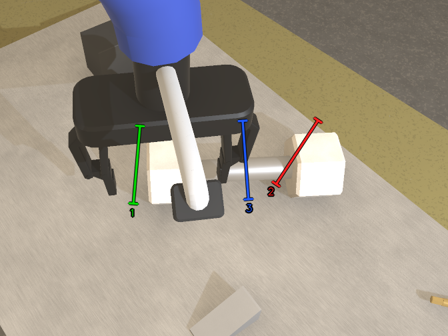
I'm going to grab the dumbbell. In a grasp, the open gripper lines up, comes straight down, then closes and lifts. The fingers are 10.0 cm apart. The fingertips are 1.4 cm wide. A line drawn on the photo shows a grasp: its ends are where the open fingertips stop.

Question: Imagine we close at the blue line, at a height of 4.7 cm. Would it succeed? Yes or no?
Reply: No
